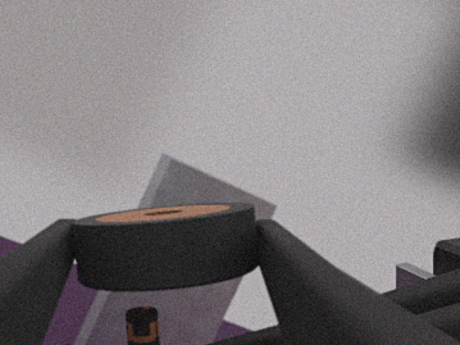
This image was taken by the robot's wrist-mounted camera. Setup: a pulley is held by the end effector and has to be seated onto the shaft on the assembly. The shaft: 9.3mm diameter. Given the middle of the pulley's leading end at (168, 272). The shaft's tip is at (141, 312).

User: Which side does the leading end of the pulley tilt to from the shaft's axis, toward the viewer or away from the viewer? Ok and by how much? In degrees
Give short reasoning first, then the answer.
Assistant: If it were straight, the pulley would be seen about 72° from end-on
It's seen about 80° from end-on
Its rear end leans 80 - 72 = 8° away from the viewer, so its leading end points toward the viewer
Answer: Toward, 8 degrees

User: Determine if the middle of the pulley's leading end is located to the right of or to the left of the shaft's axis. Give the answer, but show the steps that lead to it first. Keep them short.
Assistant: Leading end at (168, 272), shaft at (141, 312)
Gap along the axis ≈ 12.2 mm
Pushed straight on, it lands at (170, 313)
Its miss has a component of 29.1 px to the right
Scale that way ≈ 3.54 px/mm
Offset = 29.1 / 3.54 = 8.2 mm
Answer: Right

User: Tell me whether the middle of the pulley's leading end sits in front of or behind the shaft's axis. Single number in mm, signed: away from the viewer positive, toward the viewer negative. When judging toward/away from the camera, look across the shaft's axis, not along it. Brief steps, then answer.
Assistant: Leading end at (168, 272), shaft at (141, 312)
Gap along the axis ≈ 12.2 mm
Pushed straight on, it lands at (170, 313)
Its miss has a component of 3.7 px toward the viewer
Scale that way ≈ 1.32 px/mm
Offset = 3.7 / 1.32 = 2.8 mm
Answer: -2.8

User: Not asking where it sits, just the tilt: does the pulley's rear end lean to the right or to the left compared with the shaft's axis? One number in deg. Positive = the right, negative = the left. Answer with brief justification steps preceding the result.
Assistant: Leading end at (168, 272)
10 mm back along its center line: (165, 236)
If it were straight, that would be at (166, 237)
The difference has a component of 1.1 px to the left
At about 3.63 px/mm, that's 1.1 / 3.63 = 0.3 mm
Its rear end leans asin(0.3 / 10) = 2° that way, so its leading end points to the right
Answer: -2

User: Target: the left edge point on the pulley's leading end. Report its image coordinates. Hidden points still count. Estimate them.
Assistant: (78, 280)

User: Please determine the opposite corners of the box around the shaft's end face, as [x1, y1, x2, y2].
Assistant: [125, 306, 157, 318]

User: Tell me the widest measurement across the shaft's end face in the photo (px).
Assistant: 33 px

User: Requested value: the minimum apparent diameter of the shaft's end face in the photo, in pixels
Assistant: 12 px

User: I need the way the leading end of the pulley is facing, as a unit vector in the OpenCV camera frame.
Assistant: [0.09, 1.00, 0.03]

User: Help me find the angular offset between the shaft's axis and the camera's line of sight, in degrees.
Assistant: 69 degrees

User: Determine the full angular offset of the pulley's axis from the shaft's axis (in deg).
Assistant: 8 degrees
